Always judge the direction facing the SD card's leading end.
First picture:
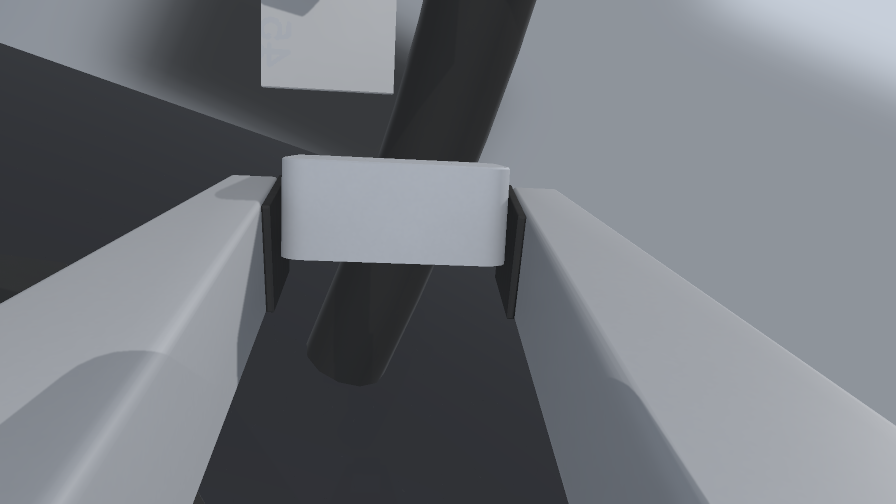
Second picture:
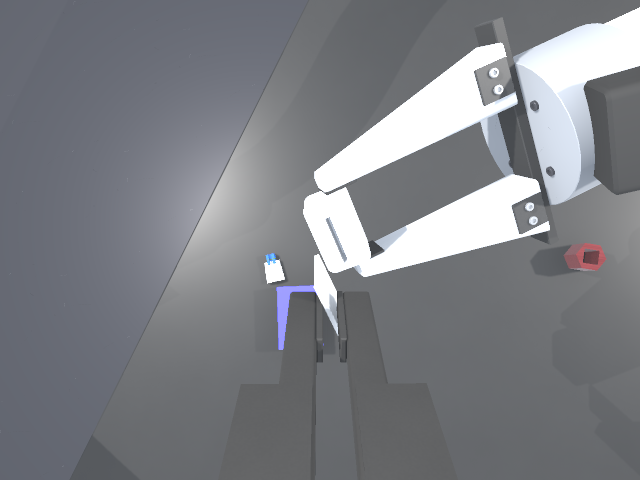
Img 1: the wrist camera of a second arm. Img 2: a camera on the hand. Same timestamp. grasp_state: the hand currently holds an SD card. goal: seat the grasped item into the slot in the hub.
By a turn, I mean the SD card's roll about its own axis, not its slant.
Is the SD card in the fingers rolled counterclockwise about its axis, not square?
No

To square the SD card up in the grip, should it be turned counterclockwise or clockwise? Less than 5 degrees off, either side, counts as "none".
Counterclockwise
